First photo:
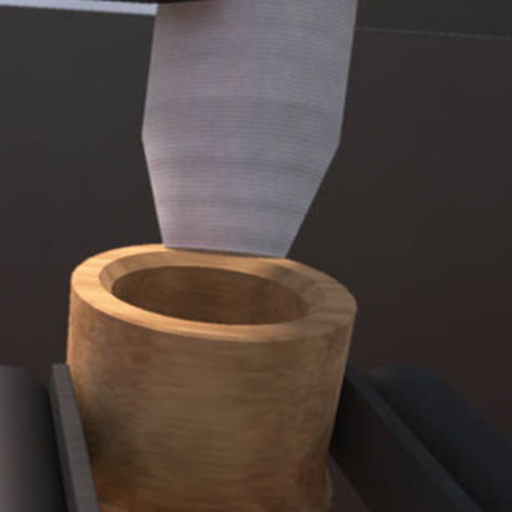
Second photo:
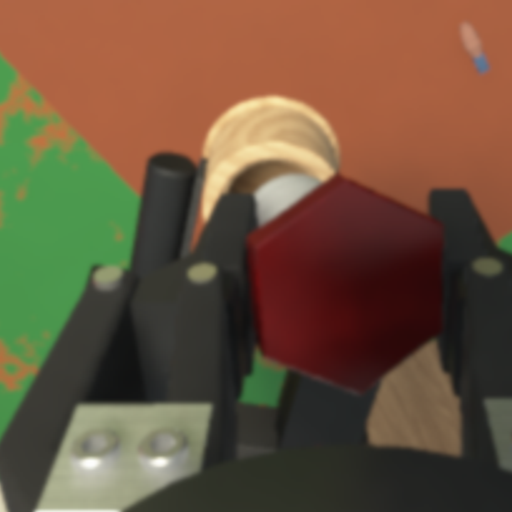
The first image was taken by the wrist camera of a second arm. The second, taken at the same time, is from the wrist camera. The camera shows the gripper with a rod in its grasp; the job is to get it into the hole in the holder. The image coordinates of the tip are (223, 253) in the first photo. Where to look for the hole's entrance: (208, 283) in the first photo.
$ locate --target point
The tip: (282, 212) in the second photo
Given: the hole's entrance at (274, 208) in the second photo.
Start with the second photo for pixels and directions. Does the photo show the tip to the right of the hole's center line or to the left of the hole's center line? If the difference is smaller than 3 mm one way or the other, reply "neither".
neither
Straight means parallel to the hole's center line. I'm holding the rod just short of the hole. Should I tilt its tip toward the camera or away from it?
Toward the camera.
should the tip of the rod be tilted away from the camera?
no
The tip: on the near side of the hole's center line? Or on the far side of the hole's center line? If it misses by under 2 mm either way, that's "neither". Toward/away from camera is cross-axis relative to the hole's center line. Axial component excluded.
neither
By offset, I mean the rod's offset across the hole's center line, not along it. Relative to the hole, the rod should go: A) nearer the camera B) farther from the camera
B
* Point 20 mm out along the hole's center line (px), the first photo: (228, 122)
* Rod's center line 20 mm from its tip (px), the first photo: (242, 93)
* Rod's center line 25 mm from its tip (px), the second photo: (305, 237)
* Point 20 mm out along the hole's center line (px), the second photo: (276, 252)
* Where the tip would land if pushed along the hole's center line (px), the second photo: (282, 205)
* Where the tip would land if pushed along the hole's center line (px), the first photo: (219, 280)
